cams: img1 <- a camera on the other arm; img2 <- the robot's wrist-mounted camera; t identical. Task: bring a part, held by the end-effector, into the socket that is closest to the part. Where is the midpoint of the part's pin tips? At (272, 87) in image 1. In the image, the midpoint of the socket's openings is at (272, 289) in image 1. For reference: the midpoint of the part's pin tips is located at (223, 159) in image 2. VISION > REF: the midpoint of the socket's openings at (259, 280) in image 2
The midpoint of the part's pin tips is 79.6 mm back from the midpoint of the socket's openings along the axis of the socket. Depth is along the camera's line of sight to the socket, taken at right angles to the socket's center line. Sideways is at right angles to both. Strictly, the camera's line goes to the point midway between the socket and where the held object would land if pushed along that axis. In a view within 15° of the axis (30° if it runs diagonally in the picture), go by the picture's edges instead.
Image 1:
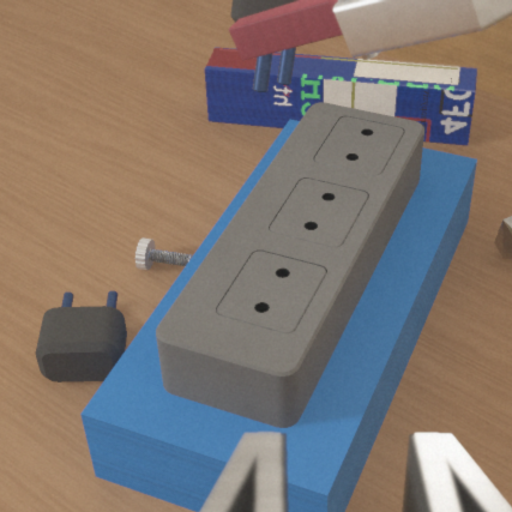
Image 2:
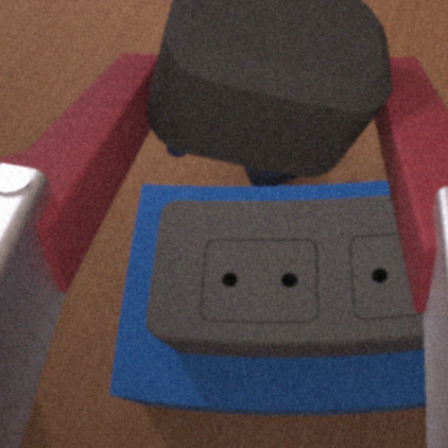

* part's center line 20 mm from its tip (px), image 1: (281, 19)
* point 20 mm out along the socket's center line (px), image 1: (271, 246)
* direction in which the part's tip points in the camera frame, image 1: [-0.14, 0.92, 0.37]
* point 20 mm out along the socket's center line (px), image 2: (249, 260)
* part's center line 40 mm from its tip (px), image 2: (285, 31)
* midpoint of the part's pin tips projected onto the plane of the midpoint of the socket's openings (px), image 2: (272, 280)
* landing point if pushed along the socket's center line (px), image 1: (276, 282)
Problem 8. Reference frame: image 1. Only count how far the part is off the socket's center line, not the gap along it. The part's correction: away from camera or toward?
Toward the camera.
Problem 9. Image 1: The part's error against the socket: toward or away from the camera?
Away
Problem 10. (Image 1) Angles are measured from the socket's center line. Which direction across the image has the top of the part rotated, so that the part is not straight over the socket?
Right
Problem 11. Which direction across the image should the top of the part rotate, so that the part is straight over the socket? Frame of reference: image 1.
Left
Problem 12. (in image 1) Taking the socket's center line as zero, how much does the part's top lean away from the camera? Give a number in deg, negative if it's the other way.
21
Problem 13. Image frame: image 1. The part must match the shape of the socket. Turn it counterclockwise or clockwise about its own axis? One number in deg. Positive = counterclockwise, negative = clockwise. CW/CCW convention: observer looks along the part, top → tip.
1
